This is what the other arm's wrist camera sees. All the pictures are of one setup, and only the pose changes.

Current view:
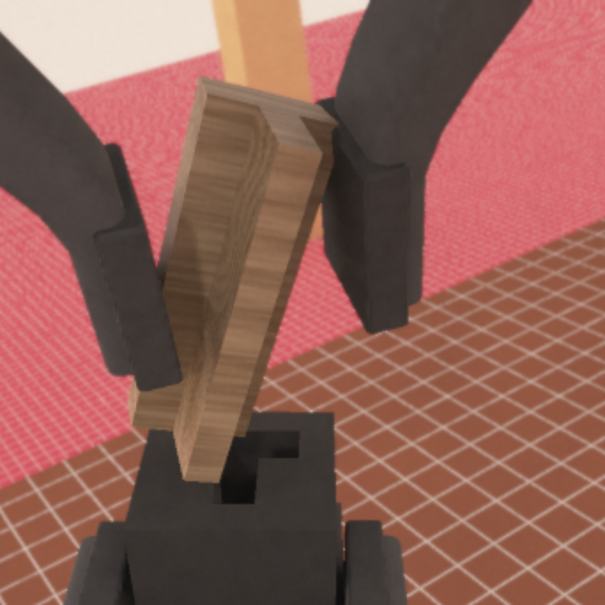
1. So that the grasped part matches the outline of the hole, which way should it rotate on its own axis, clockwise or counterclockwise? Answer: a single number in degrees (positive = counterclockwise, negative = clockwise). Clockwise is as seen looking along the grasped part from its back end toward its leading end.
-15

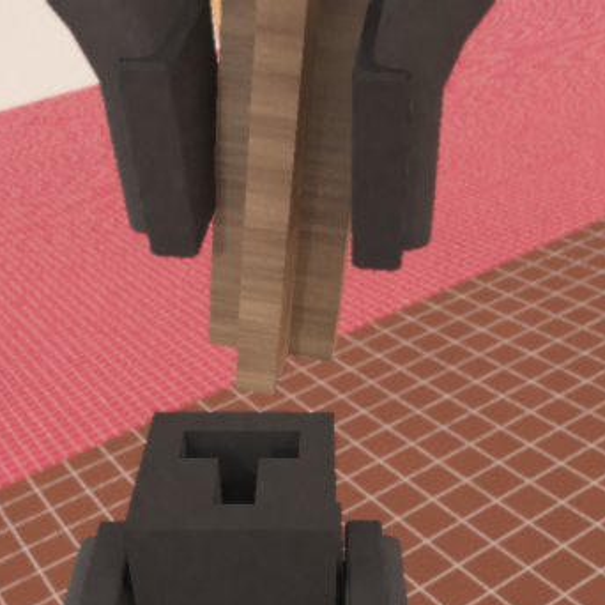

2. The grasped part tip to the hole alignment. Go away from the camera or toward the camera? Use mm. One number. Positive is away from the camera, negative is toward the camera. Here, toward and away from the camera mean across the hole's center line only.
2.7

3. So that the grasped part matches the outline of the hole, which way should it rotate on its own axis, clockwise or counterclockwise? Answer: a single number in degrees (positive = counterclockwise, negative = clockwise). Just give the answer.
8
